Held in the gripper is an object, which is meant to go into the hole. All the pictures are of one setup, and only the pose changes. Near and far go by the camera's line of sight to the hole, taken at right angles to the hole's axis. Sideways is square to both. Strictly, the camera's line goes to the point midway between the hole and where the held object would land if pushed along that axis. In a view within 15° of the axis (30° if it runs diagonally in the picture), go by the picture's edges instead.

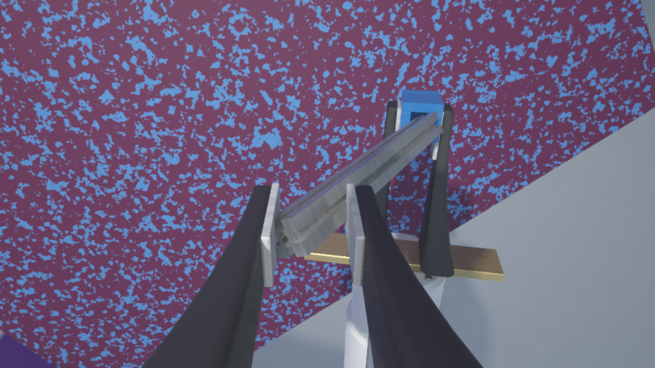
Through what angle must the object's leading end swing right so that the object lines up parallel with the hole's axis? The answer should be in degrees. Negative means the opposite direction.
-21

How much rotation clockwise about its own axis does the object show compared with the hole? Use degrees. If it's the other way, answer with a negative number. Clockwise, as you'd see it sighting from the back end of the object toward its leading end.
-26

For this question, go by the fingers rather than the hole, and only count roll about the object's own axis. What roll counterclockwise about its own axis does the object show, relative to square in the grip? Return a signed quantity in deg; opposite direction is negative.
26
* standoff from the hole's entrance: 4.1 mm

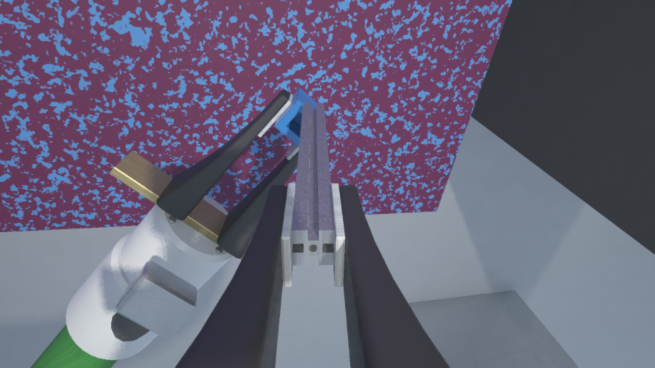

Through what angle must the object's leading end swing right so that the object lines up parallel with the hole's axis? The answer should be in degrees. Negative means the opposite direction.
0

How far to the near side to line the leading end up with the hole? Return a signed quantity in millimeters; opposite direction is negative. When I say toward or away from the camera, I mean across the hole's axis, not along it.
-9.1

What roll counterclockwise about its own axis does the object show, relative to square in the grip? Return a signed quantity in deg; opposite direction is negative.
0
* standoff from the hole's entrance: 7.1 mm

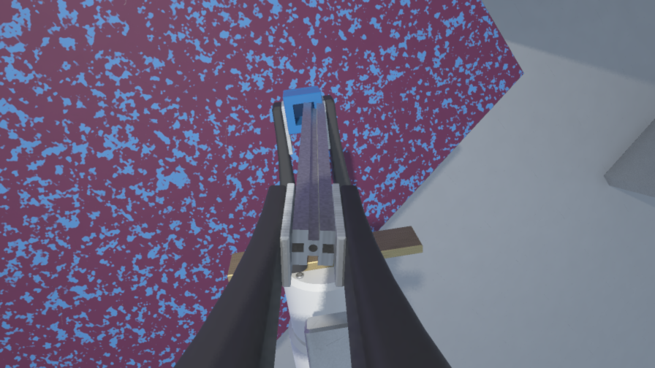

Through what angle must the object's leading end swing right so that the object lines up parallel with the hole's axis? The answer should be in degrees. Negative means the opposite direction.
-3

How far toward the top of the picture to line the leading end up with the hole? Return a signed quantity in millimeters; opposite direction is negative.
-0.7

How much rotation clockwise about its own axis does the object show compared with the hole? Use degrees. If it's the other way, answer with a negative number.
10

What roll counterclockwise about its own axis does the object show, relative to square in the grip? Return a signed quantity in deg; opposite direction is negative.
-2

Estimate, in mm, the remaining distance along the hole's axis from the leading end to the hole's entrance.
Unclear when looking along the axis: roughly 0 to 8 mm. A side view would help.

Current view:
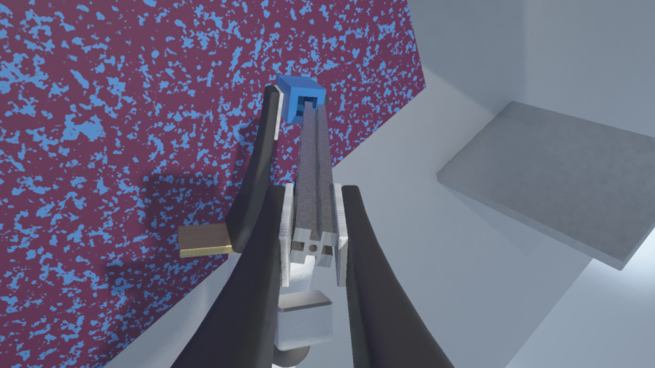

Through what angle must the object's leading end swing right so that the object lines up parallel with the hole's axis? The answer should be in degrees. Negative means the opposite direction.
-20

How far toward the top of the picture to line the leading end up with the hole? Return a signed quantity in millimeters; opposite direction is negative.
0.0

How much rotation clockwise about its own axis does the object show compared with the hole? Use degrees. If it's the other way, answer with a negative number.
2

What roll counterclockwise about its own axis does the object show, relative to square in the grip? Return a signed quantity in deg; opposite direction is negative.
-10
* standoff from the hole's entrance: 10.4 mm

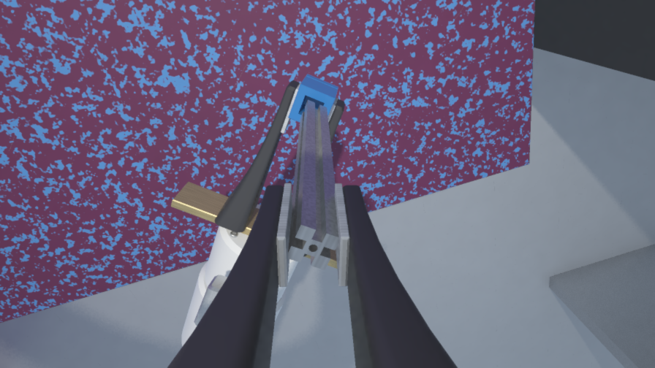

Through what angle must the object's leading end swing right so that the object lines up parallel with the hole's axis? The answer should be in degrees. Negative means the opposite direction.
6

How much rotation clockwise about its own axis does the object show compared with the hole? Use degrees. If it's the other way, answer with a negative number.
1

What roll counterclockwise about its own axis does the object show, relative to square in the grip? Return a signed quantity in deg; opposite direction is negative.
-22
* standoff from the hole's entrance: 7.9 mm

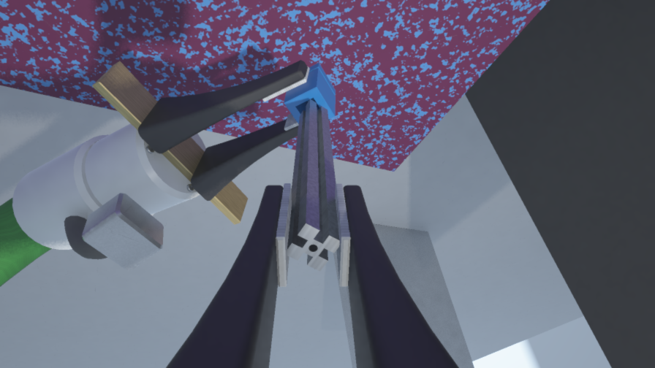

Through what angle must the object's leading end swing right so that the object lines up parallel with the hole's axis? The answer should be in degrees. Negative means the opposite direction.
1

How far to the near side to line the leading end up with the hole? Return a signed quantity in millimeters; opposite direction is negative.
-1.7

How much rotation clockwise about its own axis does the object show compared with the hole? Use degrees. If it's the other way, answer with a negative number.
-29

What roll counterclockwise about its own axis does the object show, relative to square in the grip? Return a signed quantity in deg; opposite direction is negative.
-31
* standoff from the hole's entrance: 4.9 mm

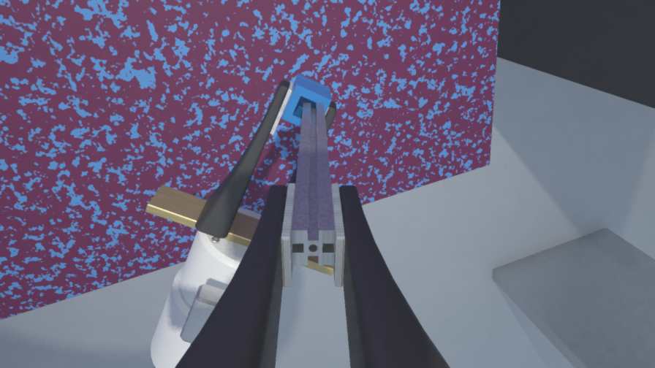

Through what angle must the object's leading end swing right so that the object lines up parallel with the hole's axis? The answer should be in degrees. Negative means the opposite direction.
0

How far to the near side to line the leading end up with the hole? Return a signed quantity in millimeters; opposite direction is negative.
1.1

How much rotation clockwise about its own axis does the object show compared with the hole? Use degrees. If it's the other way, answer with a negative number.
-24

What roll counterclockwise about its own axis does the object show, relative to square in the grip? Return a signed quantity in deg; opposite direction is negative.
0
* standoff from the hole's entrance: 1.2 mm

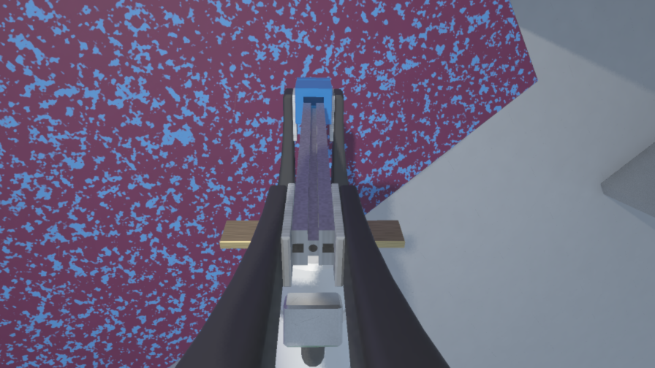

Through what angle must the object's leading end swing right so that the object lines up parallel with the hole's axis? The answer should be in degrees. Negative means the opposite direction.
0

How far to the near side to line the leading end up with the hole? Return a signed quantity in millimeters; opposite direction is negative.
0.0

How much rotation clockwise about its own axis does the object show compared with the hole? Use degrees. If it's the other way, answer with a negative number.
0

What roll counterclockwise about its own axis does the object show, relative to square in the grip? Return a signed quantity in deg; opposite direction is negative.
0
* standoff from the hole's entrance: 10.7 mm
